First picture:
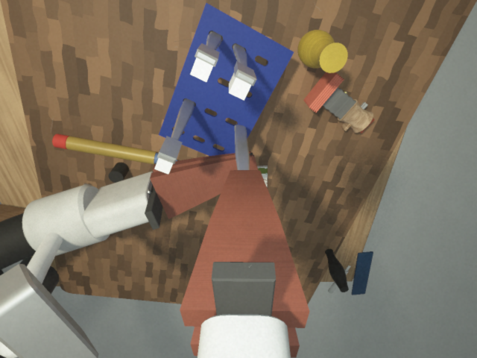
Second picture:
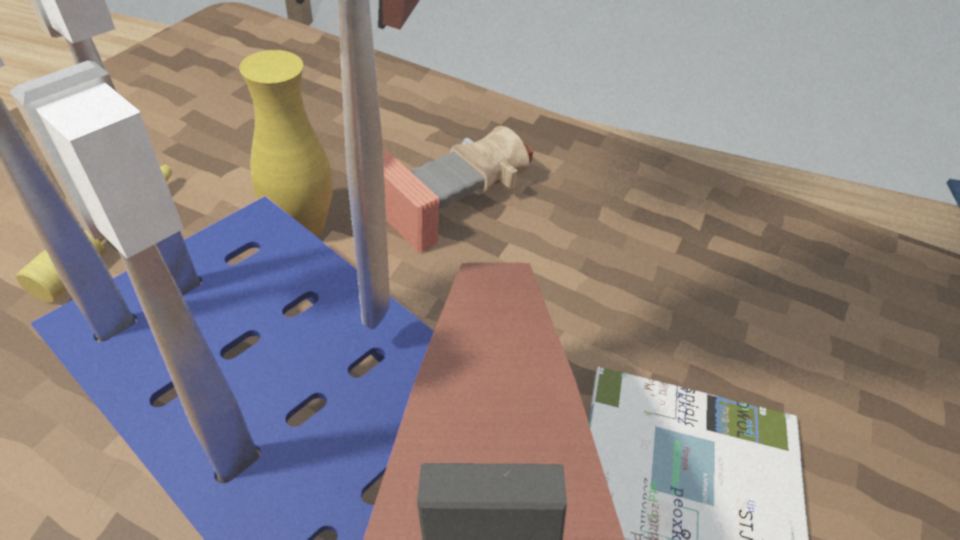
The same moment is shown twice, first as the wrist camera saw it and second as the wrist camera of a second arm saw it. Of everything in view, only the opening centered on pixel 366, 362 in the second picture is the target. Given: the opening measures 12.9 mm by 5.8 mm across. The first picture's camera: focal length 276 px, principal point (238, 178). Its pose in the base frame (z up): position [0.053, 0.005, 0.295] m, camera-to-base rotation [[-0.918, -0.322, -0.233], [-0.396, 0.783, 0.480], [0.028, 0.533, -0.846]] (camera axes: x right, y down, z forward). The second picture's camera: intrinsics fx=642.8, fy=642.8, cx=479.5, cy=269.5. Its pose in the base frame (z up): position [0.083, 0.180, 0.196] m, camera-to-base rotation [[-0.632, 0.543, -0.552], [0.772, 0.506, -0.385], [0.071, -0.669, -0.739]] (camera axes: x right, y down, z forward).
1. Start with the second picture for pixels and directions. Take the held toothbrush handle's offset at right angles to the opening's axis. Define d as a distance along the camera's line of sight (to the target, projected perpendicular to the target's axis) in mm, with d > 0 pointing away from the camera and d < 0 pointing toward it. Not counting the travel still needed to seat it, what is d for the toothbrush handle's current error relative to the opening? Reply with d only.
7.1

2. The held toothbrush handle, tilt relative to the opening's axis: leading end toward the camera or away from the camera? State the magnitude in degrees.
Away, 0.3 degrees

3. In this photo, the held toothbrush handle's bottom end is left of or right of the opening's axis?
Right

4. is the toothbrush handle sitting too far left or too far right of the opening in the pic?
too far right

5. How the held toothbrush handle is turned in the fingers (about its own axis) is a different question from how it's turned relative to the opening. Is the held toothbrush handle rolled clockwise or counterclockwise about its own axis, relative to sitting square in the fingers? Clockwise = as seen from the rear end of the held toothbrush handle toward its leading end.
Clockwise

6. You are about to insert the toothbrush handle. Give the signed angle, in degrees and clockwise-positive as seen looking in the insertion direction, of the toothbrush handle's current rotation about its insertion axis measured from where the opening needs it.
-13.9°

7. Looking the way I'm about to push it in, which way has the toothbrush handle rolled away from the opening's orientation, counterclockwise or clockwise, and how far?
Counterclockwise, 13.9°.
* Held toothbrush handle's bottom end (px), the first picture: (240, 126)
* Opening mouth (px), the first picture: (231, 122)
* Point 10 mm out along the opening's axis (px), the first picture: (231, 125)
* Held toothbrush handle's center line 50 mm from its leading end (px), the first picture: (241, 149)
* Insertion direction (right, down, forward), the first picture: [-0.03, -0.53, 0.85]
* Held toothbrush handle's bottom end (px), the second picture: (376, 321)
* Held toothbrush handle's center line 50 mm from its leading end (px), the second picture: (367, 191)
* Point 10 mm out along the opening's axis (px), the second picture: (364, 342)
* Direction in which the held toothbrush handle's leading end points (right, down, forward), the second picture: [-0.08, 0.67, 0.74]
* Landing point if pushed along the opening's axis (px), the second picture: (378, 341)
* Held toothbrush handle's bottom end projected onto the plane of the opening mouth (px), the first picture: (239, 122)
